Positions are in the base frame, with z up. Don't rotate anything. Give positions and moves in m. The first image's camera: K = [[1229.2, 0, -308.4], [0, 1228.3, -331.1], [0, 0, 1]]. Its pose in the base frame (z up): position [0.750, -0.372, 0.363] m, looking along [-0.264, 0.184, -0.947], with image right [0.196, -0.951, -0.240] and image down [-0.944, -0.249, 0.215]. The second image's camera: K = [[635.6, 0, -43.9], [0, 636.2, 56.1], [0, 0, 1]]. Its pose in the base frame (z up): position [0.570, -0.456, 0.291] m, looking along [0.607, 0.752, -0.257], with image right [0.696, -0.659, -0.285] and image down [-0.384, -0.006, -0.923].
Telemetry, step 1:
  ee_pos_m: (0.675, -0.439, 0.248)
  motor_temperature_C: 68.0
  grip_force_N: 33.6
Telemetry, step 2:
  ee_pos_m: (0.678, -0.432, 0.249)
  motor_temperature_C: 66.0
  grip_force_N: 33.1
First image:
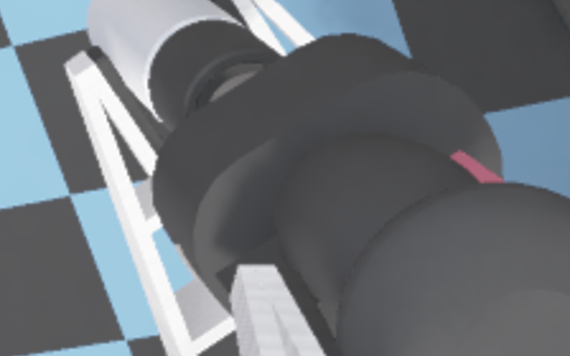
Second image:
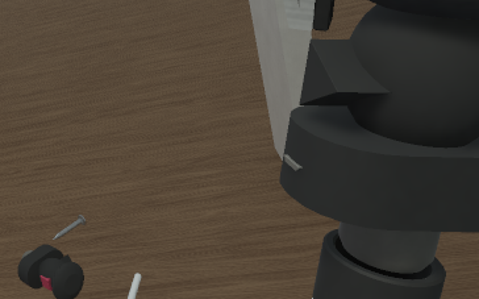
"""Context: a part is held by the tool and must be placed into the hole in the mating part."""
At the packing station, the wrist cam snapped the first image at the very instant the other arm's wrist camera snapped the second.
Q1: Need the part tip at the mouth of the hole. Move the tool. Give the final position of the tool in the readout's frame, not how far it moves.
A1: (0.678, -0.432, 0.249)

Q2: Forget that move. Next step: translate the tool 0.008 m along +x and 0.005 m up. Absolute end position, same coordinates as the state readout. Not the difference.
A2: (0.686, -0.432, 0.254)
